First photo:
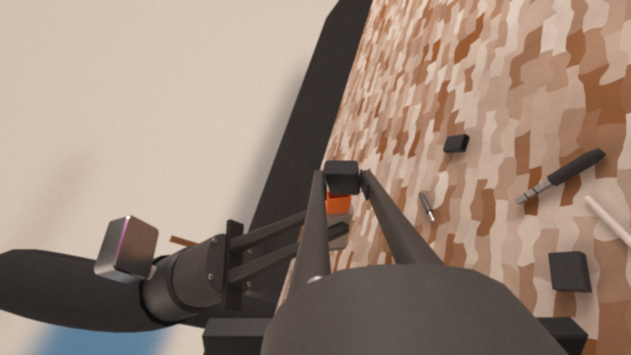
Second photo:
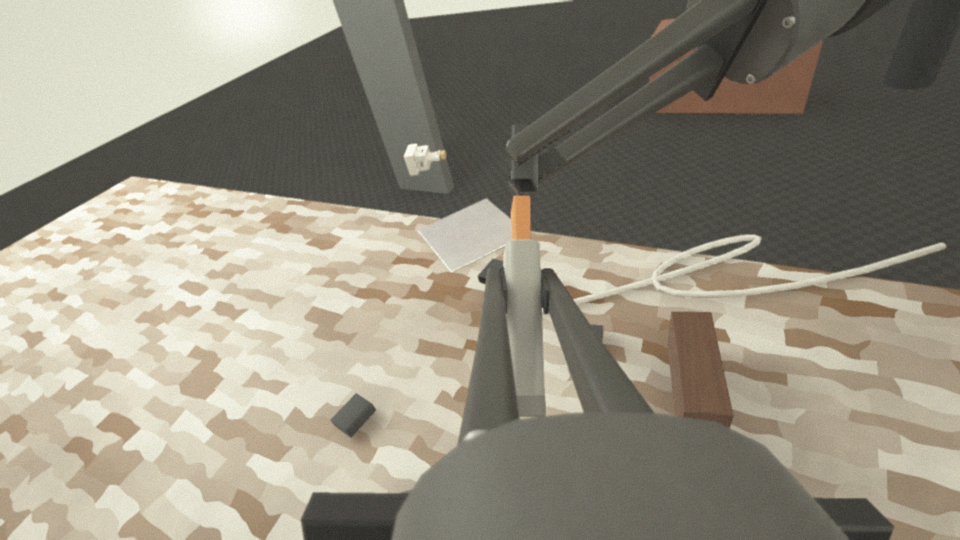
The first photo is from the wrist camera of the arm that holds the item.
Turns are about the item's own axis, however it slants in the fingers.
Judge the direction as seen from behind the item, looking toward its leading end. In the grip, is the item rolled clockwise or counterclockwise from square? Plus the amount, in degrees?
clockwise, 9 degrees

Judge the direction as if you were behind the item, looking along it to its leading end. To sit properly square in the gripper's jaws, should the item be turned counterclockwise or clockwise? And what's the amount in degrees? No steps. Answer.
counterclockwise, 9 degrees

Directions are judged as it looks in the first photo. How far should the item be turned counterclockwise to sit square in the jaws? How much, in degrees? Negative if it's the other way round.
9
